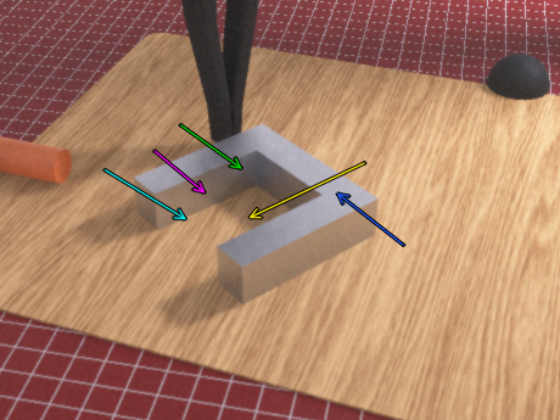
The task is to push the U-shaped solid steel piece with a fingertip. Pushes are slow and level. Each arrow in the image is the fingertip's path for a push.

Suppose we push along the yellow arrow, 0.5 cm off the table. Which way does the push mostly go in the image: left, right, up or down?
left

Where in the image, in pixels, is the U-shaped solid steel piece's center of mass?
[265, 200]

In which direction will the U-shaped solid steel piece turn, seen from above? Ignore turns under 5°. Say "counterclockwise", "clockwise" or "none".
none
